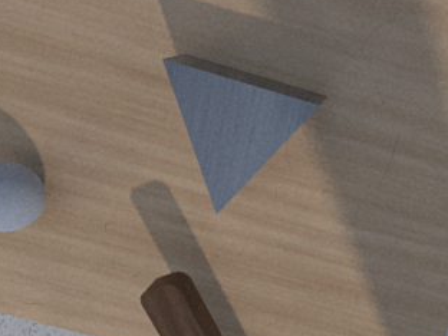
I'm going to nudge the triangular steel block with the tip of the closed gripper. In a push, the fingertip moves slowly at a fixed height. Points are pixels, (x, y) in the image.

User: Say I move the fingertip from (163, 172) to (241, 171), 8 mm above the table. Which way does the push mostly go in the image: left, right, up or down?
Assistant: right

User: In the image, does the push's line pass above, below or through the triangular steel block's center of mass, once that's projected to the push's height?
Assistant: Below it

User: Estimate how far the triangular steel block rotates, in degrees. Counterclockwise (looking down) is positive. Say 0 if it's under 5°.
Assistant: 48
